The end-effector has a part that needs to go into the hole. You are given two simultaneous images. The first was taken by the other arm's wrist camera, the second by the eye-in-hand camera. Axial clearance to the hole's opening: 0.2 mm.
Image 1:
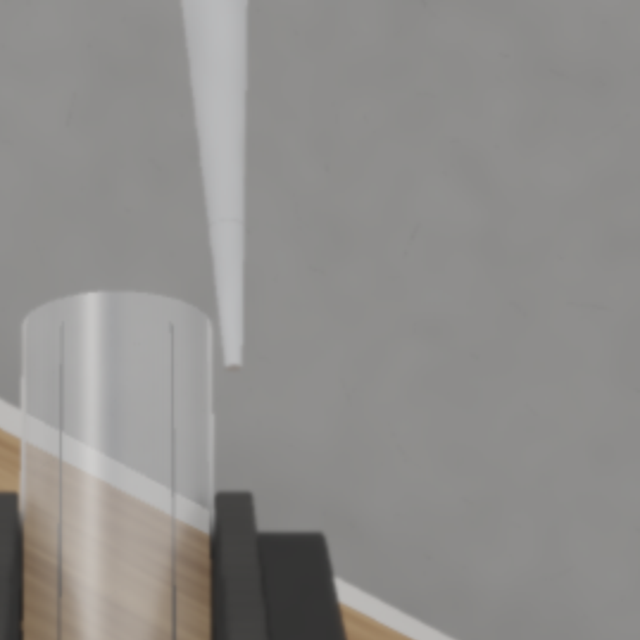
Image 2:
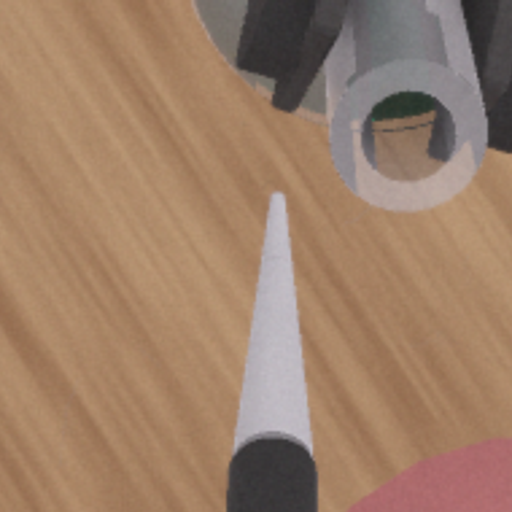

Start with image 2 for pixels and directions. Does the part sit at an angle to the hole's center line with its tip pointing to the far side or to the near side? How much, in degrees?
Near side, 6.5 degrees
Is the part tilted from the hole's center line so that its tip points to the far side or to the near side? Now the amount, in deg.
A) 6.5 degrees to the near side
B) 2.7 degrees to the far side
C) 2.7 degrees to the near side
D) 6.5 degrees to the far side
A
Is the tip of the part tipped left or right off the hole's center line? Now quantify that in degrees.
Right, 1.1 degrees
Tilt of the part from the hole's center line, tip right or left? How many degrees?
Right, 1.1 degrees
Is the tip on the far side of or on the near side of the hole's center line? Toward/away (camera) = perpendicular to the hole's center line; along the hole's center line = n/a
Far side
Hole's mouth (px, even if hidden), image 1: (116, 328)
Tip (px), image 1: (233, 368)
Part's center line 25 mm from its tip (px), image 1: (217, 64)
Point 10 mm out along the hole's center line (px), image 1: (116, 187)
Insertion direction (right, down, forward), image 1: [0.00, 0.97, -0.24]
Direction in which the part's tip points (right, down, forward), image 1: [0.03, 0.94, -0.35]
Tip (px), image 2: (277, 198)
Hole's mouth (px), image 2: (408, 137)
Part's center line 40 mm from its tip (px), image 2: (272, 499)
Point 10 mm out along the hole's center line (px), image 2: (415, 186)
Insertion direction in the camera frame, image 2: [0.03, -0.56, 0.83]
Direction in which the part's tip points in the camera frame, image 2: [0.04, -0.65, 0.76]
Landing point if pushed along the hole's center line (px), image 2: (277, 197)
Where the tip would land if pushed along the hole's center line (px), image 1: (233, 370)
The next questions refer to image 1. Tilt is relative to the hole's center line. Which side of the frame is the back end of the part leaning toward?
Left
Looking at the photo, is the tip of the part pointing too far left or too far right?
It's pointing too far right.
